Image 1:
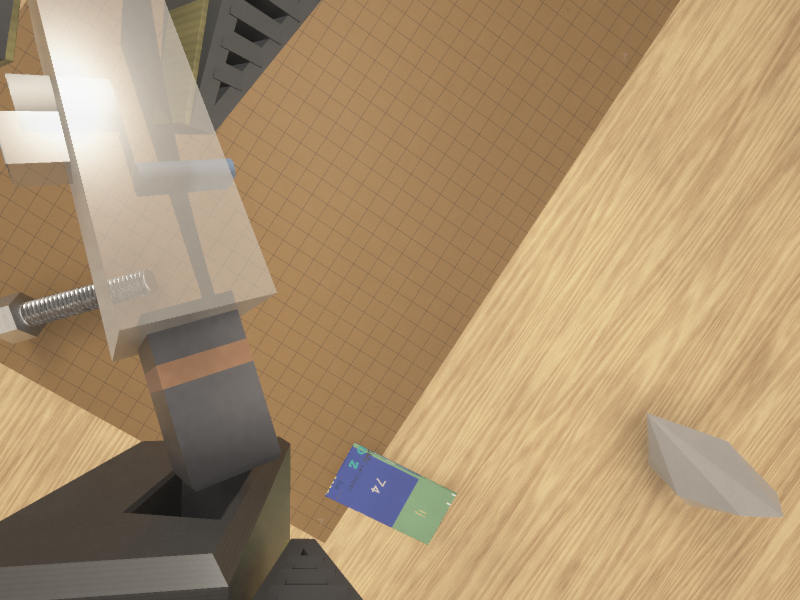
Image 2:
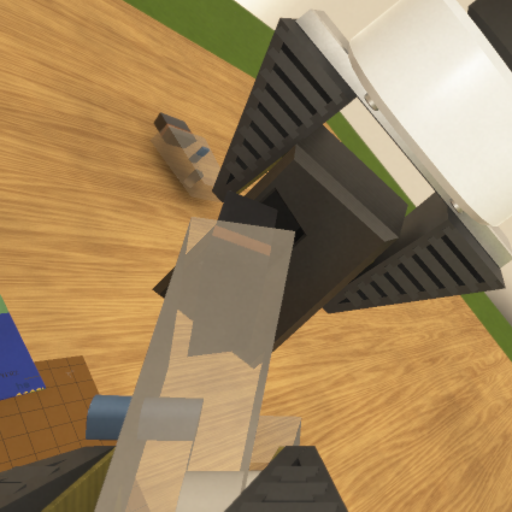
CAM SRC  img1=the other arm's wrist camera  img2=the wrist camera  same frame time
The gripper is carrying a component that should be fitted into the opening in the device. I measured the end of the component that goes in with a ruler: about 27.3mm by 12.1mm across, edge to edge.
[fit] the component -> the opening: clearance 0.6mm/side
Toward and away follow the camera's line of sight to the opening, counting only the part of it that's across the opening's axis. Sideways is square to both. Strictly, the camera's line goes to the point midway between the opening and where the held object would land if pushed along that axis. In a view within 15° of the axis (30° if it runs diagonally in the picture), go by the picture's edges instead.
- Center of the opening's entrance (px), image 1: (201, 482)
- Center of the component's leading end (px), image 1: (221, 465)
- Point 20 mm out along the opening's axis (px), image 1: (204, 362)
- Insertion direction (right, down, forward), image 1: [0.01, 1.00, -0.08]
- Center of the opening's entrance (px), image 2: (257, 243)
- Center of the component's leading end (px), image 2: (245, 236)
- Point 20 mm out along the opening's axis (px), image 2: (223, 284)
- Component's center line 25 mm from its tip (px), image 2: (227, 309)
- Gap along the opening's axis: 3.0 mm
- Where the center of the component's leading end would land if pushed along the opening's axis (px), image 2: (250, 231)
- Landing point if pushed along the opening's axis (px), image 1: (220, 484)
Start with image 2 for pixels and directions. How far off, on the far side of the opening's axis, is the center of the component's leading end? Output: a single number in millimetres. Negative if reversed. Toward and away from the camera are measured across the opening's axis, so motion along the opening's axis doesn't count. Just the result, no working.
-1.7
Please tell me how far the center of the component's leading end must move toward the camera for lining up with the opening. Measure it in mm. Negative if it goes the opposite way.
-1.7
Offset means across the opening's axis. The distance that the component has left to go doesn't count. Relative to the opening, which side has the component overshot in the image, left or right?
Left
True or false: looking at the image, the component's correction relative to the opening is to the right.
True
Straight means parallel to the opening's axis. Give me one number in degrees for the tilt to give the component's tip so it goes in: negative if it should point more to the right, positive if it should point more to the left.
-17.4°
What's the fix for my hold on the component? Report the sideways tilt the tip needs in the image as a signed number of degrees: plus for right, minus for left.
17.4°
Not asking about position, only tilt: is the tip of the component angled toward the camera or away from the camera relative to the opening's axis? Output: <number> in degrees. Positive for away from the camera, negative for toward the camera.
-1.2
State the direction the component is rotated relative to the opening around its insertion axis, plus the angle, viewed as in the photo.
counterclockwise, 27.9°
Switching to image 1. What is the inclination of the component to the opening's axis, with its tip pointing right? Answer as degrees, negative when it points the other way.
16.7
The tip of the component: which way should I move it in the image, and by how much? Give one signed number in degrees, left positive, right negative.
16.7°
